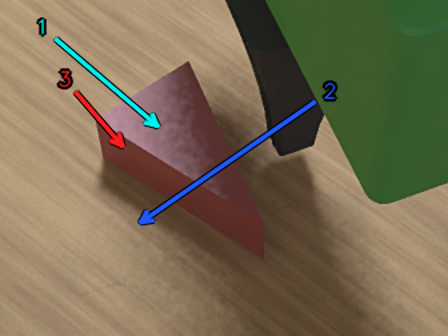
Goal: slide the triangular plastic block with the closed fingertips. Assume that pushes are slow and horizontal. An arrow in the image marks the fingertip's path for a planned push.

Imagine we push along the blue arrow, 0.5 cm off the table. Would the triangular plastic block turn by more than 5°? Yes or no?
Yes
